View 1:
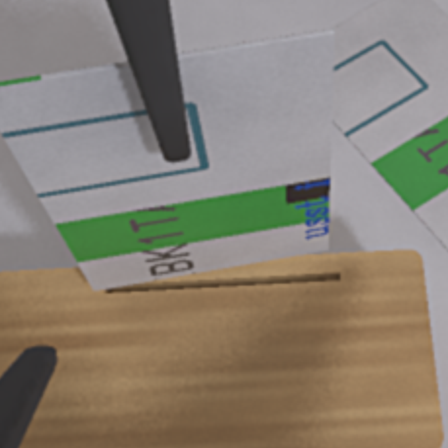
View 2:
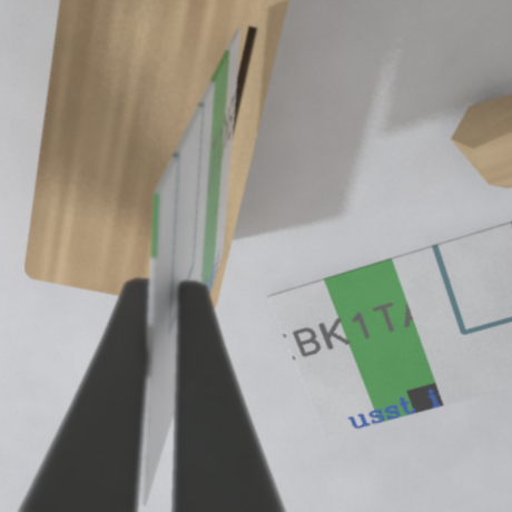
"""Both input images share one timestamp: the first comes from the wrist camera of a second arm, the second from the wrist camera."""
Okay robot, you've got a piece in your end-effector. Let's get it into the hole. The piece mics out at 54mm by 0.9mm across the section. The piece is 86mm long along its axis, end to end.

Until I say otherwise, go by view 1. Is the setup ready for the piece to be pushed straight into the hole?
Not yet. Tilt the piece's back end 7° to the far side, pivoting on its leading end. Turn it 8° clockwise, as seen from its back end. Move the piece 1.7 mm right and 0.5 mm to the near side. Then guide it straight in.
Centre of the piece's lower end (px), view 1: (211, 268)
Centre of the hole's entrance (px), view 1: (222, 282)
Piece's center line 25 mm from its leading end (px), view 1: (200, 224)
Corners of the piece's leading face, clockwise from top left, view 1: (99, 286), (321, 247), (322, 251), (100, 290)
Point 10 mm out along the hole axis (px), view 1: (218, 262)
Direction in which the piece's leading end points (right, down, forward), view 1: [0.01, 0.38, 0.92]
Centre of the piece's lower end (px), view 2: (229, 144)
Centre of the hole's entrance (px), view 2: (227, 140)
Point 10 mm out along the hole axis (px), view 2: (227, 157)
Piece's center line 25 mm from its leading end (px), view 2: (213, 189)
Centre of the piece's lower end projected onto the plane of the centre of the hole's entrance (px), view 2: (230, 133)
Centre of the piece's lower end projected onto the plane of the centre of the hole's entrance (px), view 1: (214, 282)
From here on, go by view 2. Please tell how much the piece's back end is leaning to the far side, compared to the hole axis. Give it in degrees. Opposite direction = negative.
0
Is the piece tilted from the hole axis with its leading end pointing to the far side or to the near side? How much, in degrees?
0°
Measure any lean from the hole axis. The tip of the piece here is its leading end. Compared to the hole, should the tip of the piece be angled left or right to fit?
Left.
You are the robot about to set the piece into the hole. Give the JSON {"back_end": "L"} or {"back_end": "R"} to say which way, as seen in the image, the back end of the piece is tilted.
{"back_end": "L"}
